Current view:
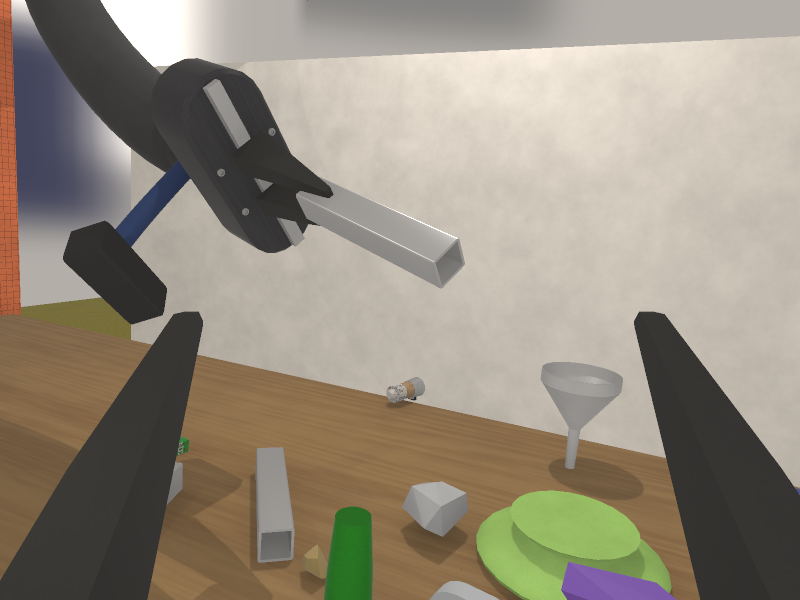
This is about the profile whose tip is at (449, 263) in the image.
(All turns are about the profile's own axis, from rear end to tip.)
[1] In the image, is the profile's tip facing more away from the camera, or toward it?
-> toward
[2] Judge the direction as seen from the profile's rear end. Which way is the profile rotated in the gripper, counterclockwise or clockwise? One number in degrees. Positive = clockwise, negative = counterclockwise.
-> -1.3
